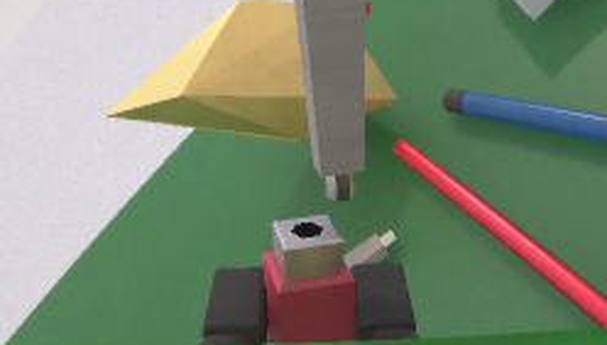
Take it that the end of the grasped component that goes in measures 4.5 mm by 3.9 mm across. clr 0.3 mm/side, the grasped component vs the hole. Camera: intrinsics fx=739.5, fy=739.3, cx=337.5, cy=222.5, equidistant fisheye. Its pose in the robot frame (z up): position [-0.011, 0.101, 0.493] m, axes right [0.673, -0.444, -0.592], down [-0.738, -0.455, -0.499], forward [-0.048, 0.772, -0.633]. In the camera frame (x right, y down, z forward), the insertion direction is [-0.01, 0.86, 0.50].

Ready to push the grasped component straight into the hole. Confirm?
No. Swing the grasped component's tail end 3° right, pivoting on its leading end. Shift the grasped component 5.3 mm left and 7.2 mm towards the camera. Then push it straight in.
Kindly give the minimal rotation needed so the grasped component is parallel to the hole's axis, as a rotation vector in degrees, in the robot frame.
[0, 3, 0]
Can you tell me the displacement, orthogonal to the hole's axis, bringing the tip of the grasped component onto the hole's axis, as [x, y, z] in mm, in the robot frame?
[-5.9, -4.2, 5.2]
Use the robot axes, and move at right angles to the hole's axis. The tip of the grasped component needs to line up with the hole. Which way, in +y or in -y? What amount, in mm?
-y, 4.2 mm
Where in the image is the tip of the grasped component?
[340, 195]
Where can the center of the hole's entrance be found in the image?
[307, 229]
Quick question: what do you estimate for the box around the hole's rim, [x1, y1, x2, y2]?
[291, 222, 322, 238]
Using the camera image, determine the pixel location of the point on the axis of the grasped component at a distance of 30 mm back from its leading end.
[330, 16]
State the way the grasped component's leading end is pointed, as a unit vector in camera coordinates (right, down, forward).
[0.05, 0.85, 0.52]
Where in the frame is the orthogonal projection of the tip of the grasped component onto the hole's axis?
[307, 217]
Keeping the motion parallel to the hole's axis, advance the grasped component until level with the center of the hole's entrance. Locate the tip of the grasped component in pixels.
[340, 207]
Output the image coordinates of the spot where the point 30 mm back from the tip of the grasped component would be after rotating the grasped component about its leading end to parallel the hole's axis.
[342, 14]
